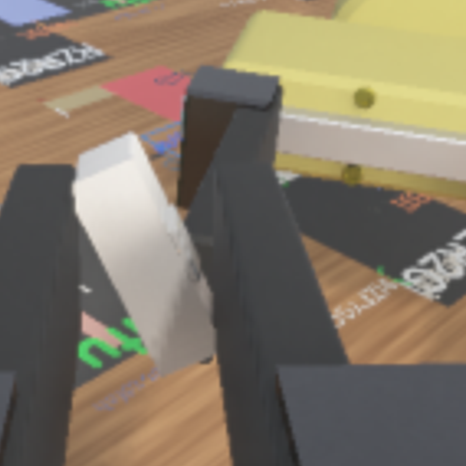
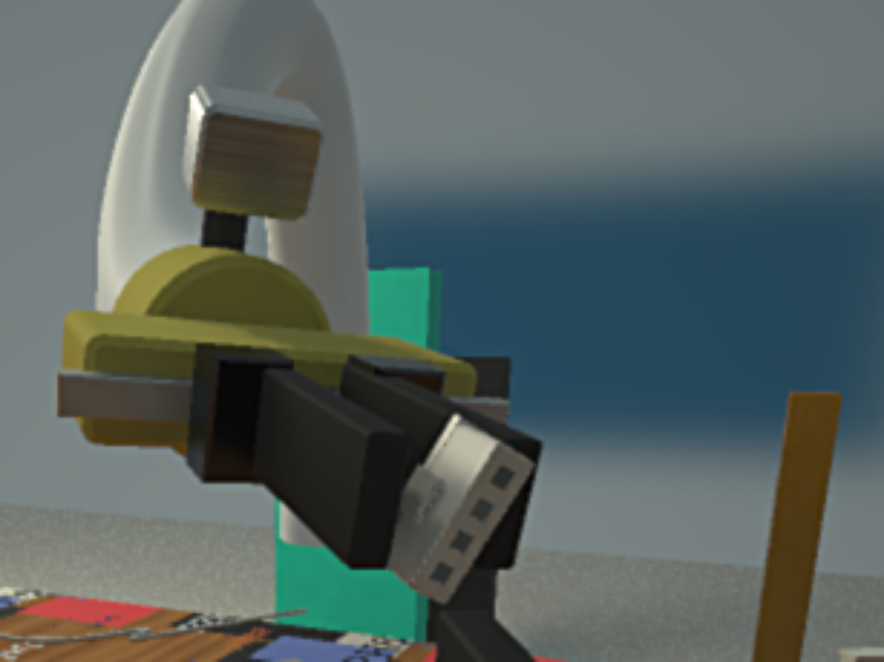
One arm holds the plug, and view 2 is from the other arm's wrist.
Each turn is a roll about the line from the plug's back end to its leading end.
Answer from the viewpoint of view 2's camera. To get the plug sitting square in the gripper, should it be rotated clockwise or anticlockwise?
anticlockwise
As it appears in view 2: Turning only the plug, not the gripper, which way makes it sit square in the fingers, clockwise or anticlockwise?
anticlockwise
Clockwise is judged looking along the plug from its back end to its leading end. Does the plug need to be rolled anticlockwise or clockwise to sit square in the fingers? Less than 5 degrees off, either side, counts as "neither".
clockwise
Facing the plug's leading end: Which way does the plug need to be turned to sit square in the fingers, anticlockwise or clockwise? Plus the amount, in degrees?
anticlockwise, 24.1 degrees
